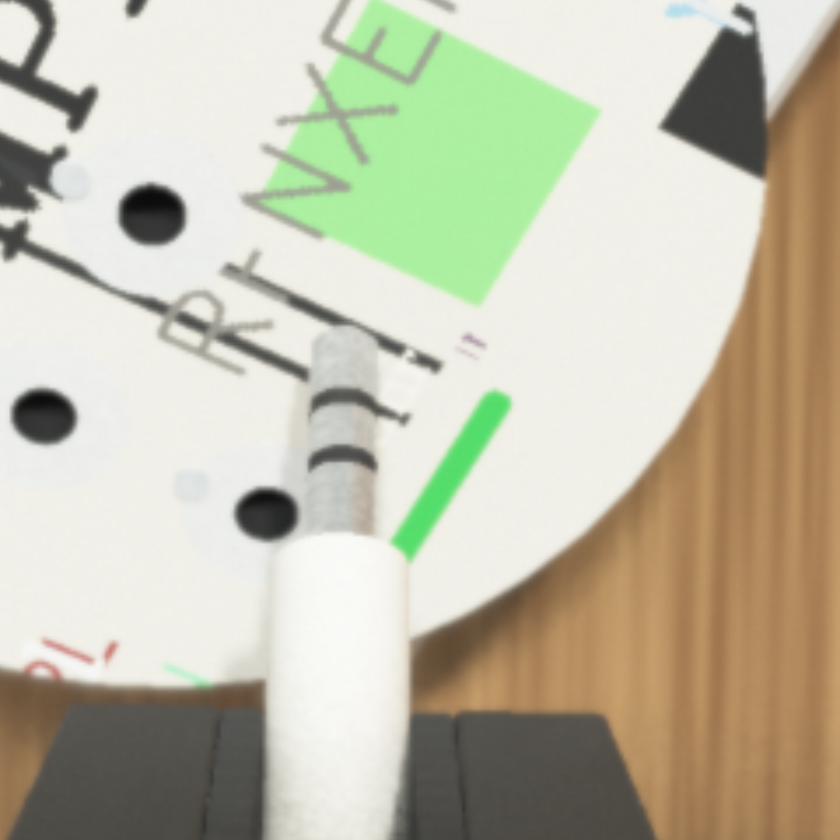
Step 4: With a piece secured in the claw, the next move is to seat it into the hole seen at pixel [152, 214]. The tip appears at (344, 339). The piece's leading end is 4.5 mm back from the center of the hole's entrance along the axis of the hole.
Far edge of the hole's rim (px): (151, 247)
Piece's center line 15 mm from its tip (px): (339, 587)
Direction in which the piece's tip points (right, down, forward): [0.02, -0.87, 0.49]
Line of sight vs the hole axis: 26°
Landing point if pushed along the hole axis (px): (343, 298)

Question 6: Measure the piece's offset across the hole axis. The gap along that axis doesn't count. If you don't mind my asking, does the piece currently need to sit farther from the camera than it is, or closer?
closer

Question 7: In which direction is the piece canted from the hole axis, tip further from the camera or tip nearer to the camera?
Nearer

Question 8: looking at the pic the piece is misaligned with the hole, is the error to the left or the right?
to the right

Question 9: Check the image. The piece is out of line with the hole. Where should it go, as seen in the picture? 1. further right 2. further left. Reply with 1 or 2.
2
